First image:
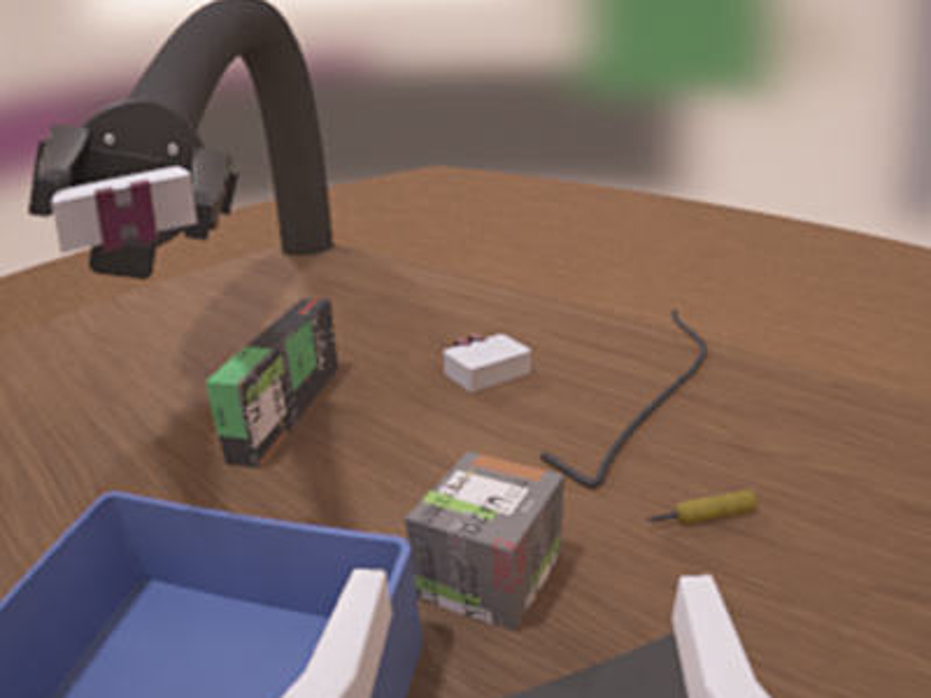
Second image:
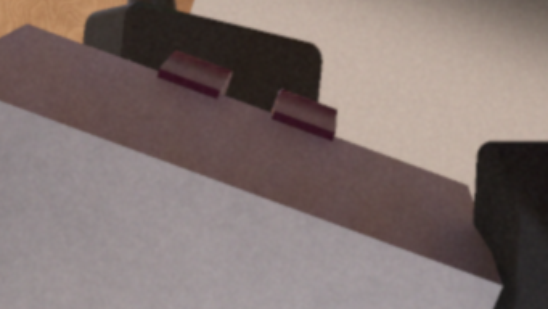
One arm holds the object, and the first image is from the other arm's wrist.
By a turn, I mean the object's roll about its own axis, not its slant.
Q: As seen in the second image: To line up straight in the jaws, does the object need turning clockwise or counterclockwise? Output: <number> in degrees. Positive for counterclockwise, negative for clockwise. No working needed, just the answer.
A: 19.3
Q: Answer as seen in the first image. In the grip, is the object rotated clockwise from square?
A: No
